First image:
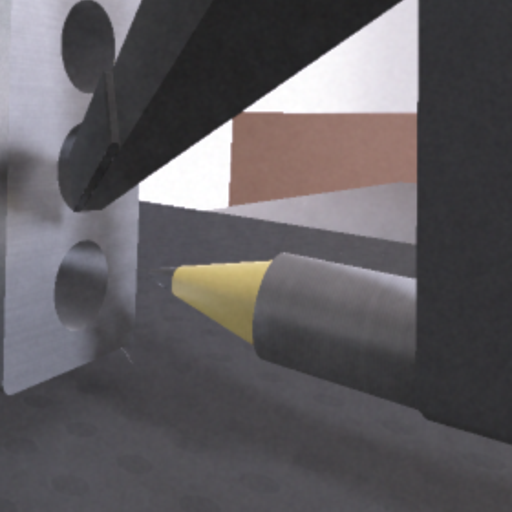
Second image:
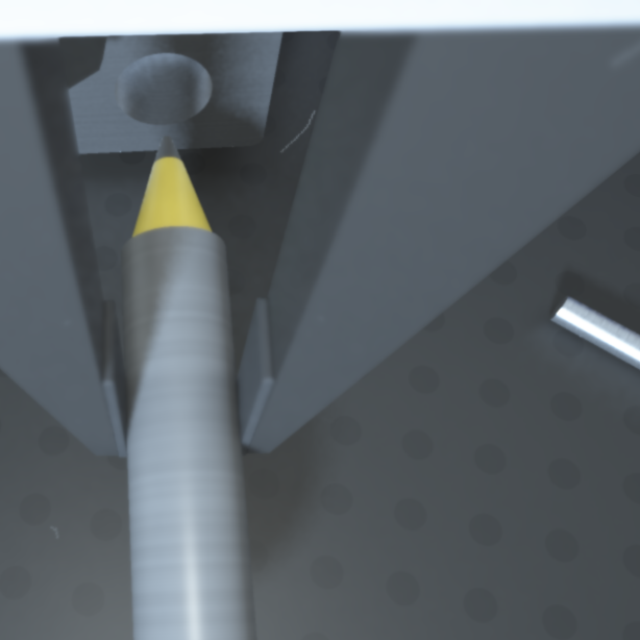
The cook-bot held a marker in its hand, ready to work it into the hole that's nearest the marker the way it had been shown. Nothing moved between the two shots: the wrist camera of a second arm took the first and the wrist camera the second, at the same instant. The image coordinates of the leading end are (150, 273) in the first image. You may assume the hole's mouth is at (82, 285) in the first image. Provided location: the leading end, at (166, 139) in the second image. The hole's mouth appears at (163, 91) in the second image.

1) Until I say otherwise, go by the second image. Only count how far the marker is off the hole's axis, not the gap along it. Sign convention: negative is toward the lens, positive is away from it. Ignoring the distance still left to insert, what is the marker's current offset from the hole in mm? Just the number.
-5.7

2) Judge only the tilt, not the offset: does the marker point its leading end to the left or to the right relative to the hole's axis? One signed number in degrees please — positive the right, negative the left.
0.1

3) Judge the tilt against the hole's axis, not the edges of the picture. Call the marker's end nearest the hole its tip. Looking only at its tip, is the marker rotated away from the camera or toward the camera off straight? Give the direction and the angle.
Toward the camera, 3.1°

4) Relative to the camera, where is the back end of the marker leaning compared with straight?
Away from the camera
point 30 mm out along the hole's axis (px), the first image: (215, 316)
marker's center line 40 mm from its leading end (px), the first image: (381, 334)
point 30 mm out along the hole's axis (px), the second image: (170, 217)
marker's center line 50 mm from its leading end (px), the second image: (180, 390)
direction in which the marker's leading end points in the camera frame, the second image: [-0.04, -0.96, 0.29]
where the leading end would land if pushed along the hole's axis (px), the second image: (162, 70)
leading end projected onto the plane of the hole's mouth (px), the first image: (82, 259)
